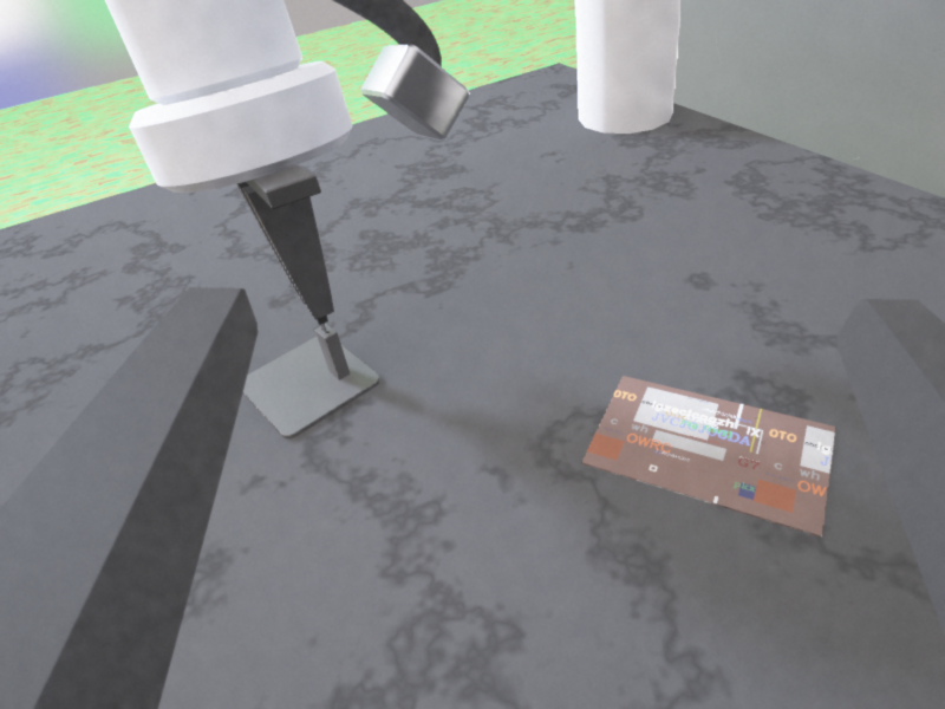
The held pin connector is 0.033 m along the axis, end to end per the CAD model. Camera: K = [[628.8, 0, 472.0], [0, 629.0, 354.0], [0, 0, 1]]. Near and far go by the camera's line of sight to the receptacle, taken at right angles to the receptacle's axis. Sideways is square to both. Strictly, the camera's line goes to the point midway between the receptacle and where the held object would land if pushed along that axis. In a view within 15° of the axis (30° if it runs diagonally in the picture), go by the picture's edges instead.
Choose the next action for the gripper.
Swing the held pin connector's tail end 2° to the left and 10° further from the camera, pivoting on its tip. Turn it 13° anticlockwise, as seen from its tail end. Shift the held pin connector 1 mm to the right. Then slide it straight in.
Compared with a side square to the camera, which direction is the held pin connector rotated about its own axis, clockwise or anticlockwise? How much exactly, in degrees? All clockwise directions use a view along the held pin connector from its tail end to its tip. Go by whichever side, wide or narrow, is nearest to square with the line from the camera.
Can't tell exactly from this view: somewhere between 3° anticlockwise and 48° anticlockwise. I'd look again from closer, or from another side.
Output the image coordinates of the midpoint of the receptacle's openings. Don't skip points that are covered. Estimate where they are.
[325, 330]
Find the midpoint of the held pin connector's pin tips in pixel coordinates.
[324, 330]
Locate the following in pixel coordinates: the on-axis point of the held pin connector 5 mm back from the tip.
[322, 322]
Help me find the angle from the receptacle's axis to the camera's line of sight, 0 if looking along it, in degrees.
55
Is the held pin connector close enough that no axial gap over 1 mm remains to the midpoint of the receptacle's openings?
yes
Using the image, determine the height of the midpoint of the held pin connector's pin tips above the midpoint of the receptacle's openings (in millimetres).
1
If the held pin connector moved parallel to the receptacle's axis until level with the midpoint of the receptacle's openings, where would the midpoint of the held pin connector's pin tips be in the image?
[324, 331]
